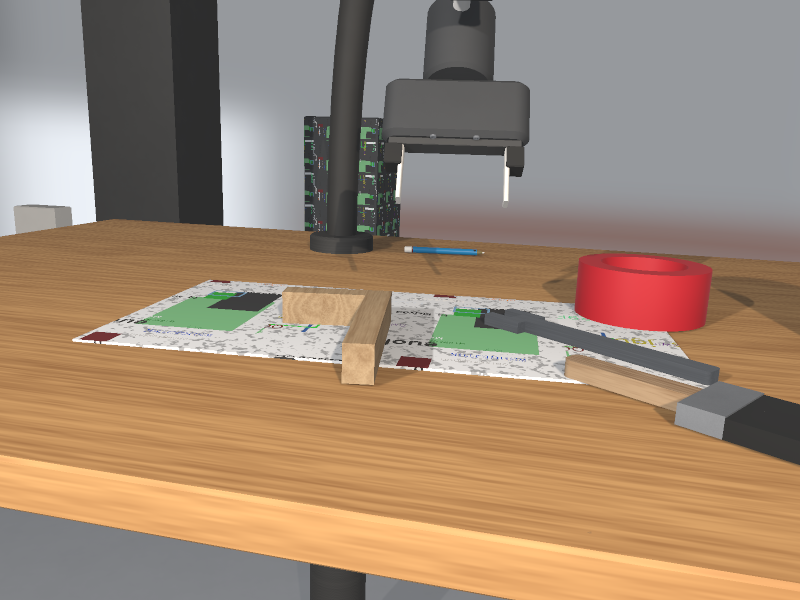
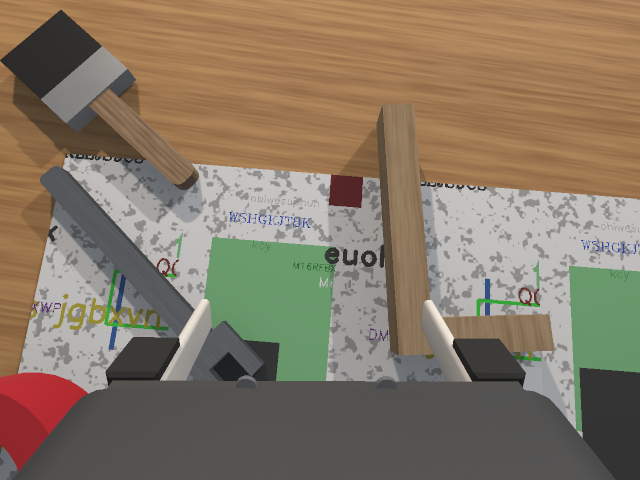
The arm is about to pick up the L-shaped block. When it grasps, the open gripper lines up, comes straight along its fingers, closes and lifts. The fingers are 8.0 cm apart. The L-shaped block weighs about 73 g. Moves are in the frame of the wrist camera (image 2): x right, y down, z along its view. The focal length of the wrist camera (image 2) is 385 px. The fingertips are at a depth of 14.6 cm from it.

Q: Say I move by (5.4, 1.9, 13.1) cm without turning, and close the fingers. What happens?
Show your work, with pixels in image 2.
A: Open fingertips: (337, 305) and (449, 305)
Their height above the table: -2.7 cm
Way in: a finger hits the L-shaped block at (483, 352).
Answer: A finger hits the L-shaped block on the way in.

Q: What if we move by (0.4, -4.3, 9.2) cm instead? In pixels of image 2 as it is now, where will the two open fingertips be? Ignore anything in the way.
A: (260, 215) and (389, 215)

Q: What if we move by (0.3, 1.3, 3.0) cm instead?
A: (236, 329) and (411, 330)
